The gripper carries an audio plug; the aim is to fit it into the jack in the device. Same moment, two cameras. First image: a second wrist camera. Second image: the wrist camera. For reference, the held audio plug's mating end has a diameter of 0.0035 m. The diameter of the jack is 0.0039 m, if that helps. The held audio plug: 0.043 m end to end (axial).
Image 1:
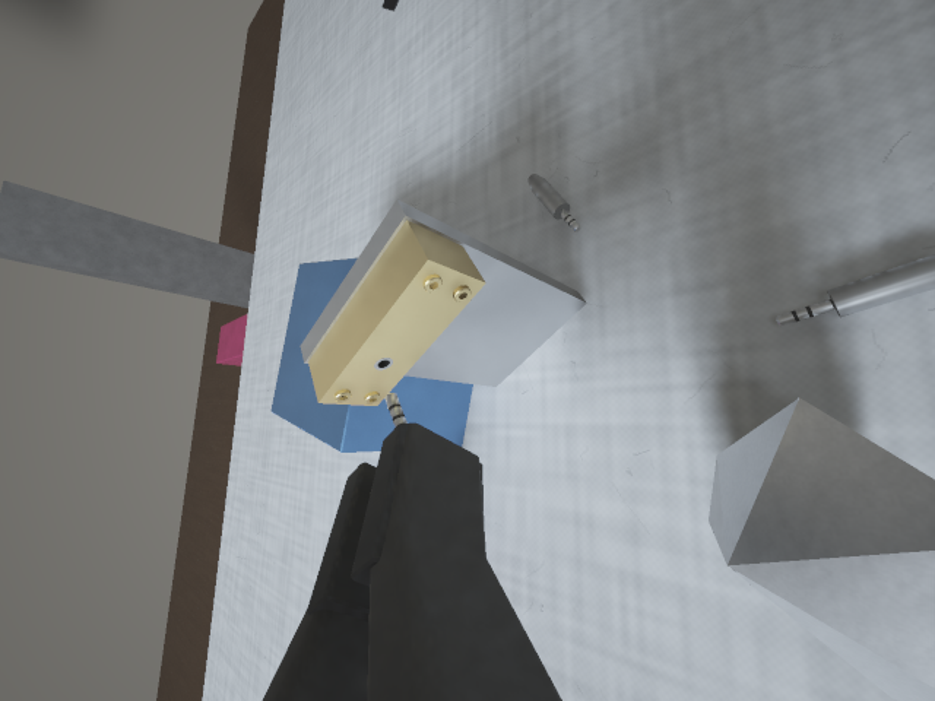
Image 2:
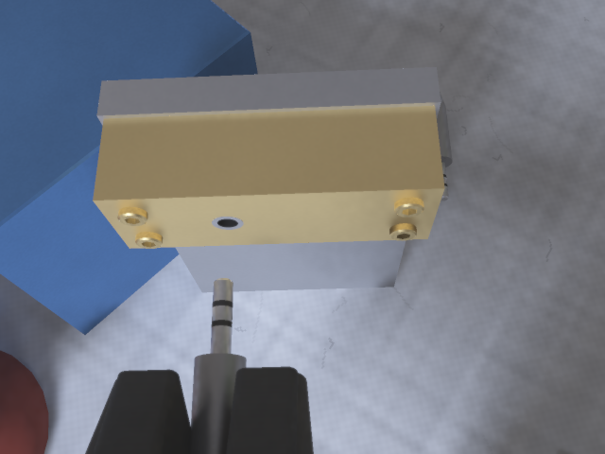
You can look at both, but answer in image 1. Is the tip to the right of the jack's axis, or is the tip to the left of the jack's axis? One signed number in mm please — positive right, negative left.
-1.3
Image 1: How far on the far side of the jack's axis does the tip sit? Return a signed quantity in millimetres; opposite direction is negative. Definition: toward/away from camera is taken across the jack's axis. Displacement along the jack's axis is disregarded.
-1.1
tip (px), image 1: (390, 395)
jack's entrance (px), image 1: (383, 363)
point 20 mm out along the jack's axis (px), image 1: (403, 418)
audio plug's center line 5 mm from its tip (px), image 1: (395, 409)
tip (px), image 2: (223, 280)
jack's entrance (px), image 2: (227, 223)
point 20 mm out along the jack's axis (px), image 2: (223, 327)
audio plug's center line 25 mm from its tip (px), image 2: (218, 427)
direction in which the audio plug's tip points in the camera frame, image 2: [-0.01, -0.91, 0.41]
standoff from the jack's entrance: 11.9 mm
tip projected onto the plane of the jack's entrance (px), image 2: (225, 219)
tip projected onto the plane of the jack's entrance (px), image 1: (378, 363)
